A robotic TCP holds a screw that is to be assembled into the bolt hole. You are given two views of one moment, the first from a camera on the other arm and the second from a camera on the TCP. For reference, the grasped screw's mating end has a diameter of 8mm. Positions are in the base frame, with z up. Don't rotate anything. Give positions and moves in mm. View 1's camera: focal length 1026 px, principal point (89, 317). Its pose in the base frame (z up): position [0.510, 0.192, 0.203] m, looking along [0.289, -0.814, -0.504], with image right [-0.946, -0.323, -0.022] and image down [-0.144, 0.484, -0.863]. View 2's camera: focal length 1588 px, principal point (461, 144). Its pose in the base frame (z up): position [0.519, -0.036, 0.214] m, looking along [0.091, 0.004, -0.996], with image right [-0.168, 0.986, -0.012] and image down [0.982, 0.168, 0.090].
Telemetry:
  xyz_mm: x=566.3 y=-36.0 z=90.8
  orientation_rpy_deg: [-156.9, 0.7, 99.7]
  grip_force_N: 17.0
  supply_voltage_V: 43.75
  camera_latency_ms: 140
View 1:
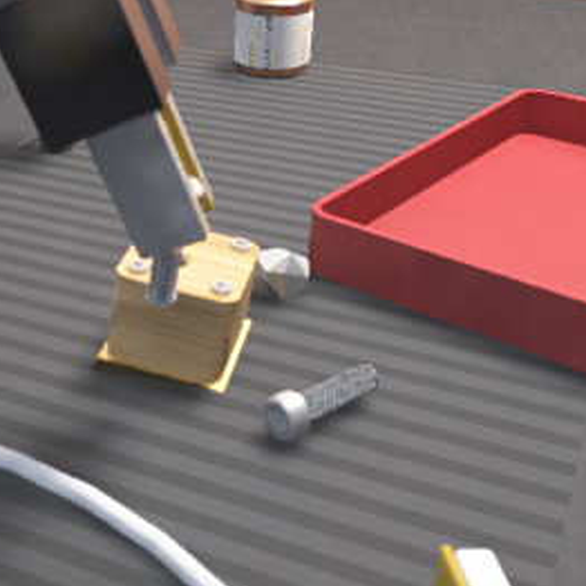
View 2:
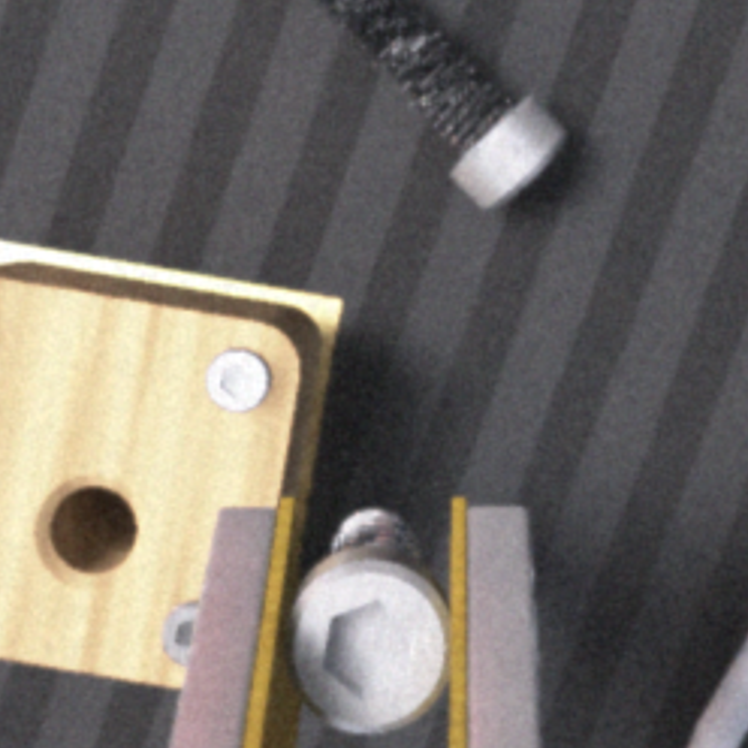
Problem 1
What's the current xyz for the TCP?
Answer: x=566.3 y=-36.0 z=90.8
